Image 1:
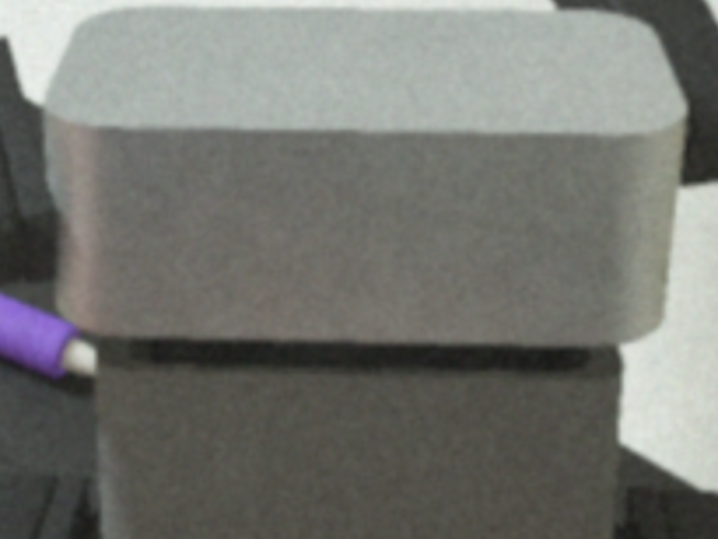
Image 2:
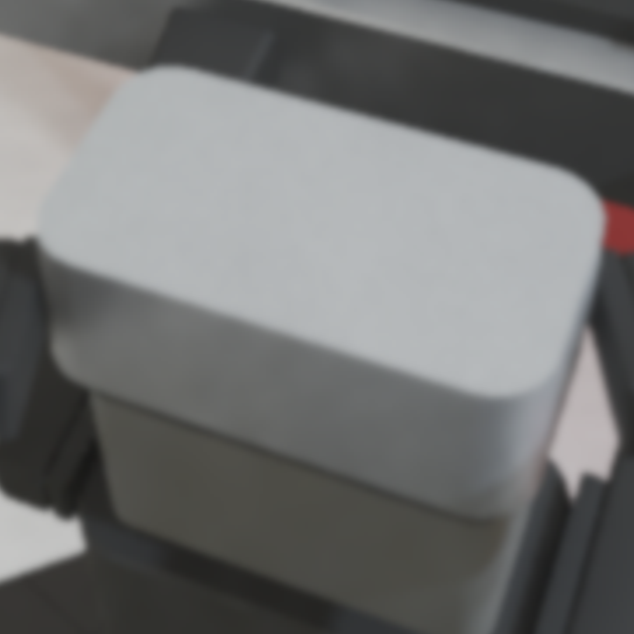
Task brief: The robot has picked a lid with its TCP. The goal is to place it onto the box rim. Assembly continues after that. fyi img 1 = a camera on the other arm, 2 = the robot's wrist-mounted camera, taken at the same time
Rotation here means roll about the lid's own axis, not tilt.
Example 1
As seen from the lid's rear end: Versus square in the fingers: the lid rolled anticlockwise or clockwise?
Clockwise
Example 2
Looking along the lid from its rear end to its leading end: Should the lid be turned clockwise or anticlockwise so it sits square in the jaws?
Anticlockwise
